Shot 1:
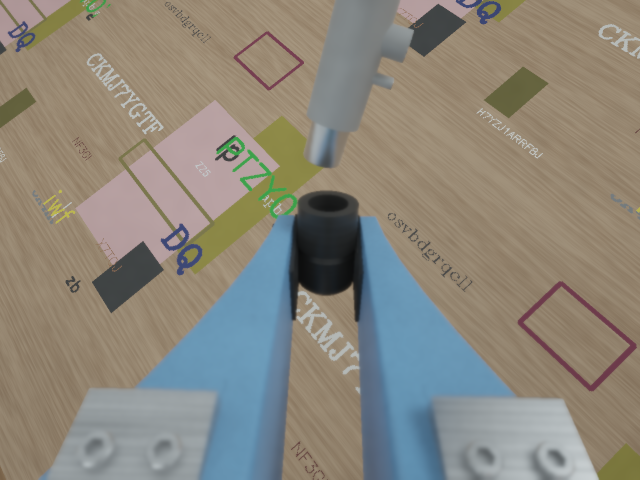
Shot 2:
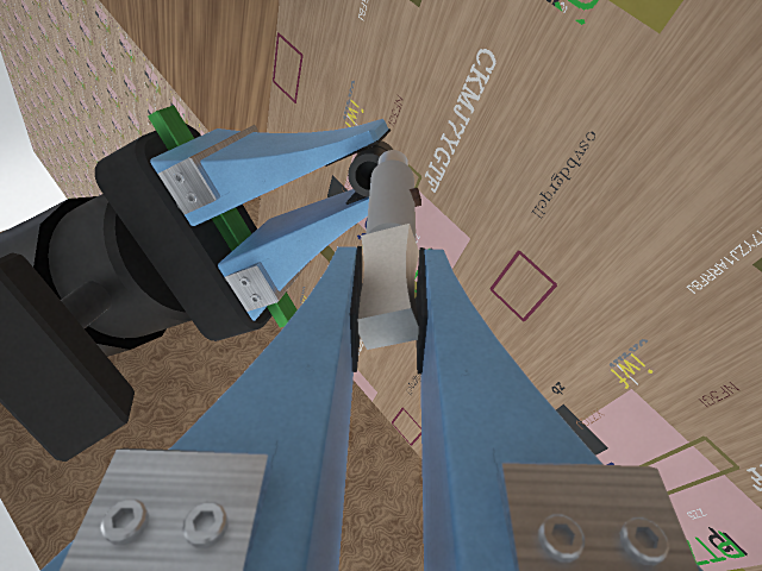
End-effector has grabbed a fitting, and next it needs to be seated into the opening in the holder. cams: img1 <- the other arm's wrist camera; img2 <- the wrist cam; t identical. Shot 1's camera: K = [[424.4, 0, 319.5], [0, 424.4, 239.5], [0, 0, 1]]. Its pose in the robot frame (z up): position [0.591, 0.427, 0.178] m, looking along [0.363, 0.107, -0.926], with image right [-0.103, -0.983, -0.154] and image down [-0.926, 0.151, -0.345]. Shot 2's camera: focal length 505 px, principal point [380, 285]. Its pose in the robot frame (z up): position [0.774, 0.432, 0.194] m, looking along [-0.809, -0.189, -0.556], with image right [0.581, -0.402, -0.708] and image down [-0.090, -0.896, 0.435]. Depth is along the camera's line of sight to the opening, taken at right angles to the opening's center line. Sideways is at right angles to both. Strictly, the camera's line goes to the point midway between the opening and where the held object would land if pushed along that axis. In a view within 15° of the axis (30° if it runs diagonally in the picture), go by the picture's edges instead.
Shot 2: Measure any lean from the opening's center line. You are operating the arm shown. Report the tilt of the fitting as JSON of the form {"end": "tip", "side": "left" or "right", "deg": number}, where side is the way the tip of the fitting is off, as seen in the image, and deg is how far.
{"end": "tip", "side": "left", "deg": 8}
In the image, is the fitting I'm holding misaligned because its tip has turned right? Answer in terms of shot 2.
No
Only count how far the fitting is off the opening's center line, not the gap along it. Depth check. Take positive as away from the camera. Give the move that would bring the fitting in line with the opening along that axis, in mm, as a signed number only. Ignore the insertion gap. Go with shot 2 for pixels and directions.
+8.9
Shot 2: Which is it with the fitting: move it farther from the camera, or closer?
Move it farther from the camera, 8.9 mm.
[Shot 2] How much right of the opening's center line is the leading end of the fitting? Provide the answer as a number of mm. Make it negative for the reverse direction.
+5.7
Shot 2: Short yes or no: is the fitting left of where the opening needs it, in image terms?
No
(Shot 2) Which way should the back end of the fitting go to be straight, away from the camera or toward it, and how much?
Toward the camera, 12 degrees.
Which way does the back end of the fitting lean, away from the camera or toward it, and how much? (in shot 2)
Away from the camera, 12 degrees.
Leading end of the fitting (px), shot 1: [321, 159]
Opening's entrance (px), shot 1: [328, 202]
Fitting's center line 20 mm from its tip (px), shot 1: [344, 81]
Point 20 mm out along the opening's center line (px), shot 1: [331, 120]
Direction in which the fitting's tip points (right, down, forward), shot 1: [-0.26, 0.81, 0.53]
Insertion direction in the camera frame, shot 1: [-0.02, 0.86, 0.51]
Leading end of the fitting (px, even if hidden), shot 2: [393, 163]
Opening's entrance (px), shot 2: [369, 175]
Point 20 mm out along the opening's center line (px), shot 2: [361, 193]
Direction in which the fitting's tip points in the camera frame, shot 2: [0.03, -0.66, 0.75]
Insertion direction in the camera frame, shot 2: [0.10, -0.46, 0.88]
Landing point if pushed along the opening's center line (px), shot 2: [394, 157]
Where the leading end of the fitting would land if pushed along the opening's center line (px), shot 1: [320, 185]
